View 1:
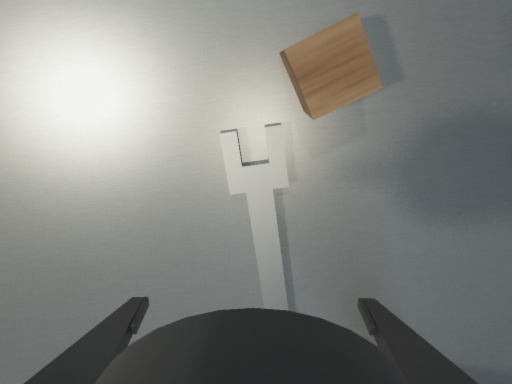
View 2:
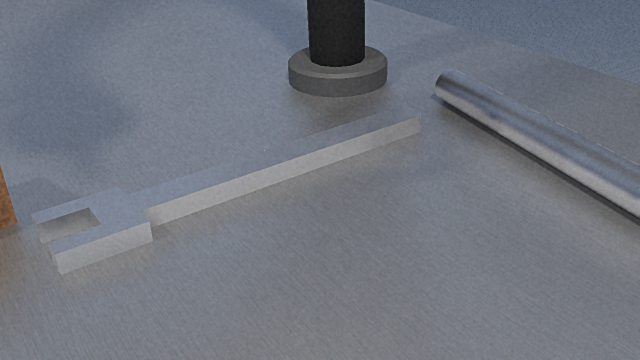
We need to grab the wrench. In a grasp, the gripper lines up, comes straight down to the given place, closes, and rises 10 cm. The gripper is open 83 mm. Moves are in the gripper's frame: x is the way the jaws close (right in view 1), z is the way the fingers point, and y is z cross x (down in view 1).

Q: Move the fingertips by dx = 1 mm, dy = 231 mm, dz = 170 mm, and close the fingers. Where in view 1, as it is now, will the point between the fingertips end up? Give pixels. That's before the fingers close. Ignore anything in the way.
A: (254, 376)

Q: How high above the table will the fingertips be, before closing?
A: 5 mm

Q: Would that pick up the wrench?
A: No
